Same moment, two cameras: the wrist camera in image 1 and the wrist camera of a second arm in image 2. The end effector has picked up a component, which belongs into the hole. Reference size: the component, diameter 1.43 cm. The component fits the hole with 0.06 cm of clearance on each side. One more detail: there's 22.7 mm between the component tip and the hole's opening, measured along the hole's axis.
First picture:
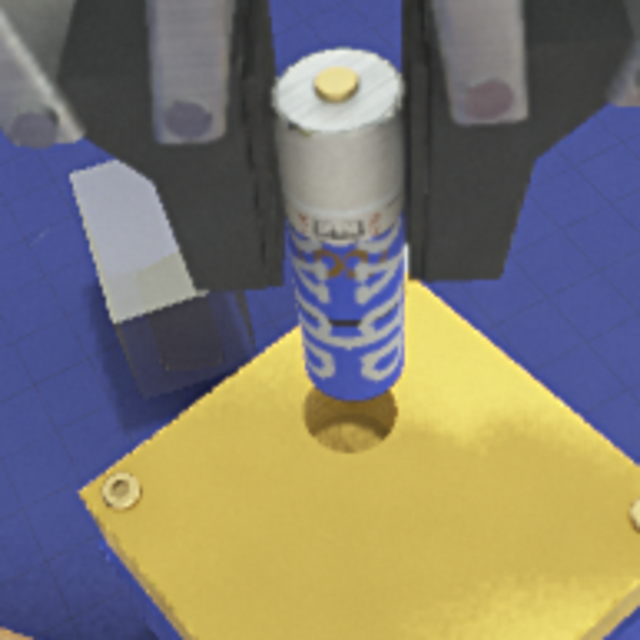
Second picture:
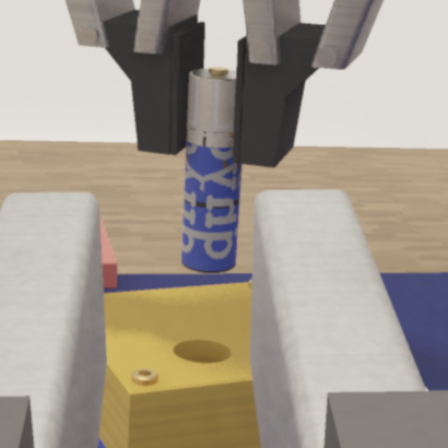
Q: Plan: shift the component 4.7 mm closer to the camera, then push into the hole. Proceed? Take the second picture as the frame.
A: Not yet. Tilt the component's rear end 4° farther from the camera, pivoting on its tip. Then make that move, and guide it straight in.
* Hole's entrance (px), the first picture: [349, 410]
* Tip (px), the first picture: [354, 362]
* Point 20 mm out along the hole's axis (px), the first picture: [345, 346]
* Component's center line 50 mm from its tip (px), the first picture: [336, 89]
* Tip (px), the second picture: [208, 263]
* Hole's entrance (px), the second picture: [202, 351]
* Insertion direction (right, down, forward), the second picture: [-0.06, 0.96, 0.28]
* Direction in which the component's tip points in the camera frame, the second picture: [-0.04, 0.94, 0.35]
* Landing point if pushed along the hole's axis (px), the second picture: [203, 344]
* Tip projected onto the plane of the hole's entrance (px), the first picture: [357, 434]
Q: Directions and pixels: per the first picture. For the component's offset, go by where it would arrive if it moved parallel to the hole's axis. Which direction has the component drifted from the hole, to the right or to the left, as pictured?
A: It has drifted to the right.
